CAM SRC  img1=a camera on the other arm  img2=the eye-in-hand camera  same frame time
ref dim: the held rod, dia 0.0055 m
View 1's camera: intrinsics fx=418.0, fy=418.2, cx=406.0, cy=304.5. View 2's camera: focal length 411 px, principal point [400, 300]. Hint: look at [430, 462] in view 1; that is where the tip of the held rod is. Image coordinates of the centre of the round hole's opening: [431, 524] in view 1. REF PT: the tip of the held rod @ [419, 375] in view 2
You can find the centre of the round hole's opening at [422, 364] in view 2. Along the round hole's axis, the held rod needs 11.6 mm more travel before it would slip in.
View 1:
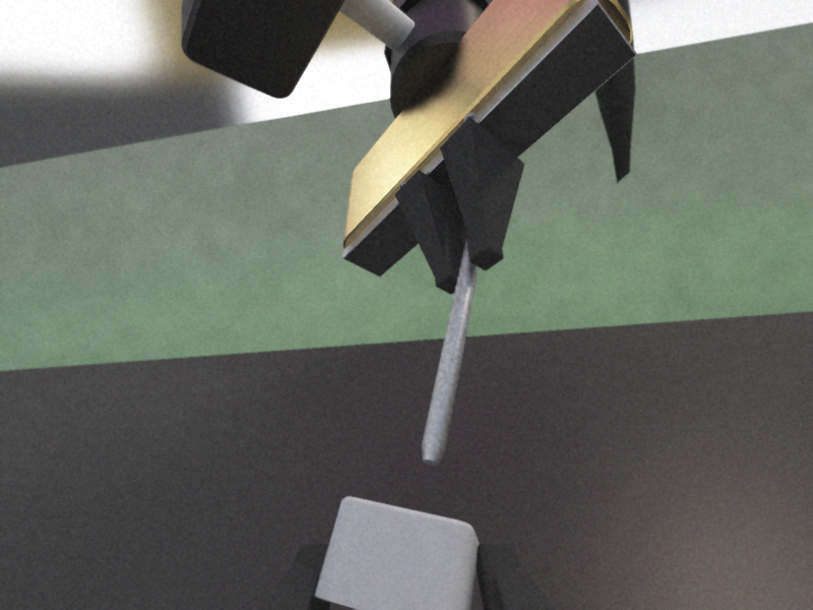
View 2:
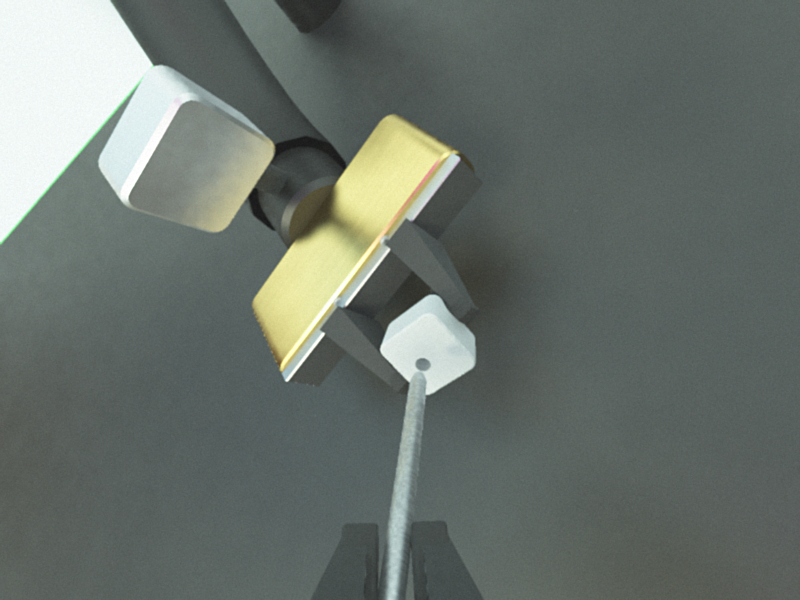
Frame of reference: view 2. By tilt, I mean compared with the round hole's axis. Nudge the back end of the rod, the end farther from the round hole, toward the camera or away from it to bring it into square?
Toward the camera
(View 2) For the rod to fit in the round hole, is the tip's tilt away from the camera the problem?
No
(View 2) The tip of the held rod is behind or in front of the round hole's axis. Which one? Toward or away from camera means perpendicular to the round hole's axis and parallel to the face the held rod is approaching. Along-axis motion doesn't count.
in front
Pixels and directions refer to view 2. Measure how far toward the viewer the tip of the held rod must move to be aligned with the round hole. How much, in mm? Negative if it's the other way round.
-3.3
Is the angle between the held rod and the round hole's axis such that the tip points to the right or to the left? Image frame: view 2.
left
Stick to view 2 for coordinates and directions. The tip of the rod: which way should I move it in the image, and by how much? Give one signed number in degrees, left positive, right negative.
-2°
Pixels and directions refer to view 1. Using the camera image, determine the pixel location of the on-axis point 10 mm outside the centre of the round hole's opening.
[440, 474]
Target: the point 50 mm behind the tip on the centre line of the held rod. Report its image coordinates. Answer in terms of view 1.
[464, 289]
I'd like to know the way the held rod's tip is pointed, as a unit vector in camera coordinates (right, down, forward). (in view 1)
[-0.23, 0.78, -0.58]
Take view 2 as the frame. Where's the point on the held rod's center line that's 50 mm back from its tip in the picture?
[402, 513]
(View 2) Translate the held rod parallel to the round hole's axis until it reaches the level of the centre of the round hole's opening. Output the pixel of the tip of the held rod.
[422, 356]
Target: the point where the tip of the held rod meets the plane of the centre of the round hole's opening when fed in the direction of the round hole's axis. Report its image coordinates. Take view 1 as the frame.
[419, 519]
